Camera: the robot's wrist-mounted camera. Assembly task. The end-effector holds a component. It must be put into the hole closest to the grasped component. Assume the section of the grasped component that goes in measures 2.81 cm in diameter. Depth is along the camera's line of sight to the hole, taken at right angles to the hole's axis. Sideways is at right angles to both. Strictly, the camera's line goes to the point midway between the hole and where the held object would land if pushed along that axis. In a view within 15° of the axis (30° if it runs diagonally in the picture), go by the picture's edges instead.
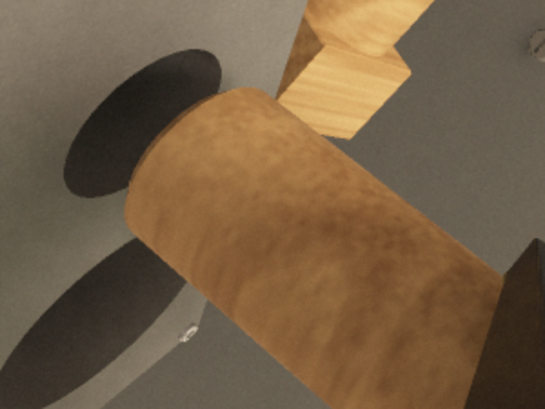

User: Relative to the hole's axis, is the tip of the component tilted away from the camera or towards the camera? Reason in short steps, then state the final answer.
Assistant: If it were straight, the component would be seen about 67° from end-on
It's seen about 62° from end-on
Its tail end leans 67 - 62 = 5° towards the camera, so its tip points away from the camera
Answer: away
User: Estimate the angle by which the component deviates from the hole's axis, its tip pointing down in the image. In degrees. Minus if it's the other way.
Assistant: 1
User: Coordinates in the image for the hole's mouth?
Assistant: (149, 124)
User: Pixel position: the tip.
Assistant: (195, 155)
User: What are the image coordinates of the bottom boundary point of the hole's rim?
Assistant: (75, 195)
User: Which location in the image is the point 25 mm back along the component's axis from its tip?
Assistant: (315, 253)
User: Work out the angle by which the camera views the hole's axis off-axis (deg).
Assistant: 63
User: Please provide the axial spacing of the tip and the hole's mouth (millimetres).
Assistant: 9.2
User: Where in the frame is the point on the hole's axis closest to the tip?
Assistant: (191, 160)
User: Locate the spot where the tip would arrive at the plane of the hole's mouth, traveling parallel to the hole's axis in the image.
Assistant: (153, 118)
